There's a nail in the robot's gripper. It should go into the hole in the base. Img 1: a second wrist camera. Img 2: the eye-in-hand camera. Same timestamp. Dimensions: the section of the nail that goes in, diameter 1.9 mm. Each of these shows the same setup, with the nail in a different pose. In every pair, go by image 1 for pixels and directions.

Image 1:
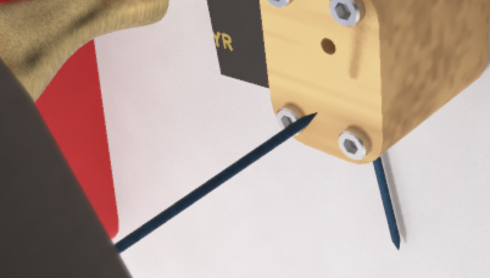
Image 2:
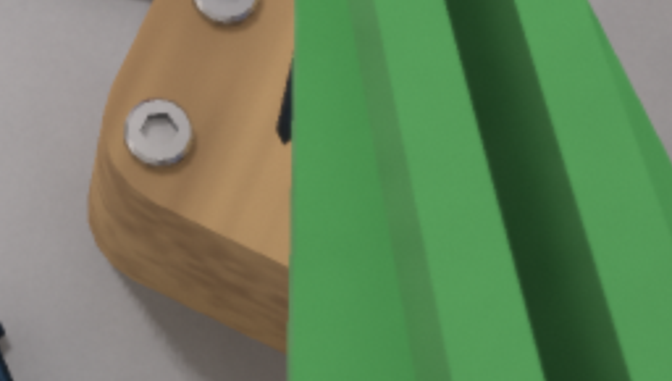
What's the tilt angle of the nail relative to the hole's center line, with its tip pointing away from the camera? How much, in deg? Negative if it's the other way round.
-9

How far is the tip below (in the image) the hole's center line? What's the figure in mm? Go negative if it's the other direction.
8.1

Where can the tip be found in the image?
[317, 112]

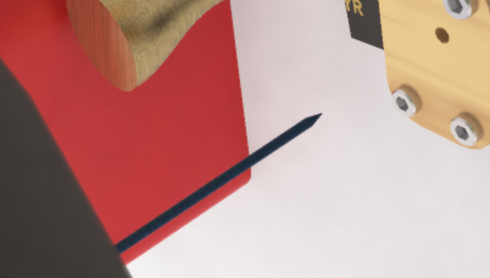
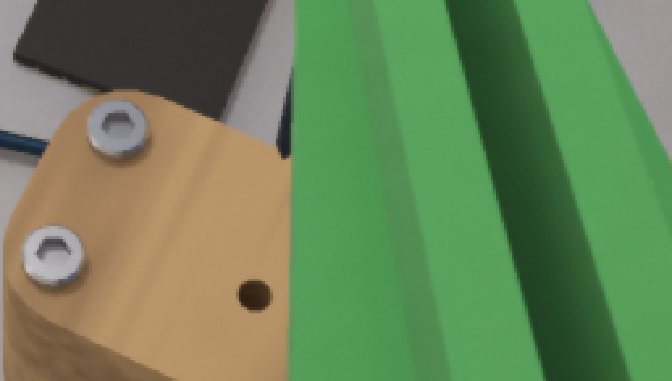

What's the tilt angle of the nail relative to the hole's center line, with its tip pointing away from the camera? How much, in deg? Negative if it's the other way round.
-1

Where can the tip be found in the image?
[321, 113]

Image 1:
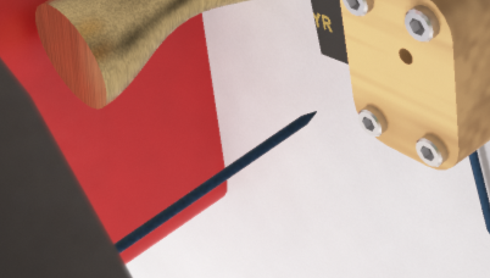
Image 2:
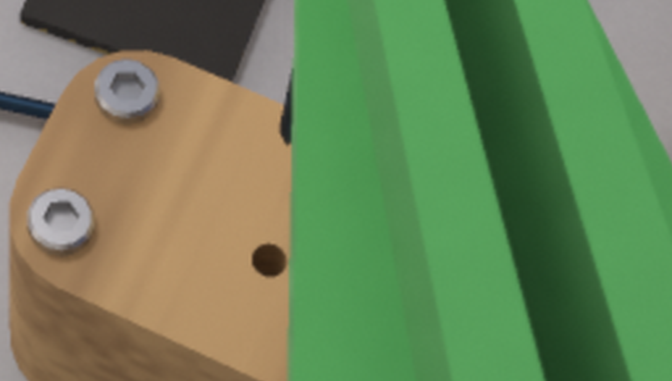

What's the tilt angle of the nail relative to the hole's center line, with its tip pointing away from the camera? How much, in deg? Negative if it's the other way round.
0

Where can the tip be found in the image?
[316, 111]
